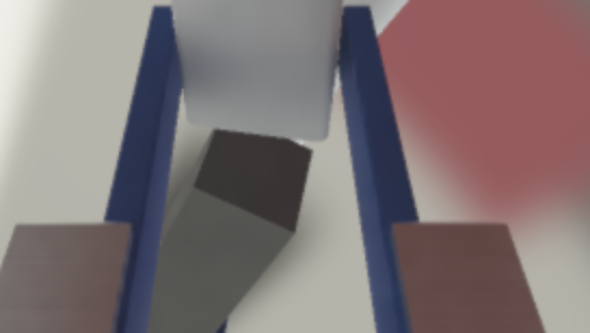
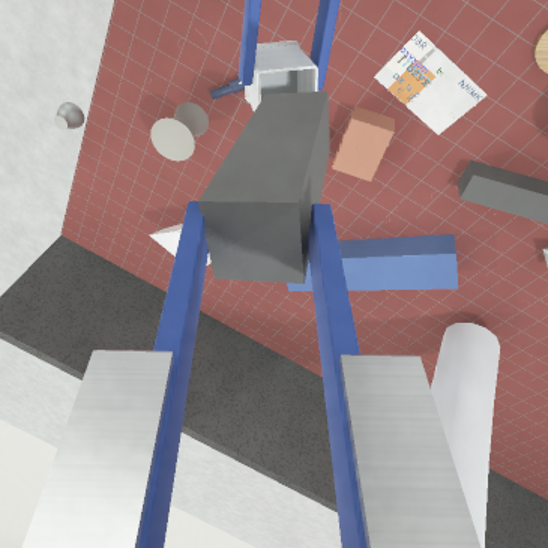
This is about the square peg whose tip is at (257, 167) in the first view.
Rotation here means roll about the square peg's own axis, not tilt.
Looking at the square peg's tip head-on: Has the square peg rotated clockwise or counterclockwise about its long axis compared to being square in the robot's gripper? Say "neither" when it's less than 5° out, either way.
clockwise
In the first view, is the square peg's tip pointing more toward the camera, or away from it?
toward
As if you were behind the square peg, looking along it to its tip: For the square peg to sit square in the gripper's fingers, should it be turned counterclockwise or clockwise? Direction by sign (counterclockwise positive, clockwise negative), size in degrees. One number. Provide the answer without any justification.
-7.4
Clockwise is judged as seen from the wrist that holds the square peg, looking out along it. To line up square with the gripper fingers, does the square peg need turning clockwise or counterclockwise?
clockwise
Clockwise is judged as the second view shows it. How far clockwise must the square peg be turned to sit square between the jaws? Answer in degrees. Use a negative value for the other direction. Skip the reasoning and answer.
7.4
